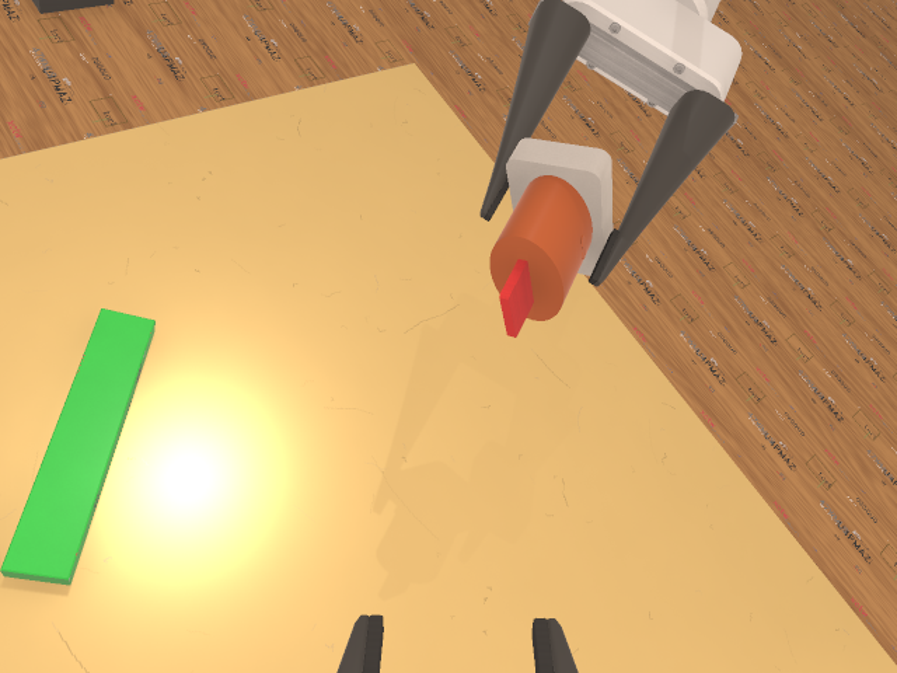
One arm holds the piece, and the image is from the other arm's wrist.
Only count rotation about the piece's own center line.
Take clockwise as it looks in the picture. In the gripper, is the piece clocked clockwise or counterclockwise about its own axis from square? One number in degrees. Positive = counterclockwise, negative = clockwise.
30

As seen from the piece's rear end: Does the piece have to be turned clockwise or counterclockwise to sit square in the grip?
counterclockwise
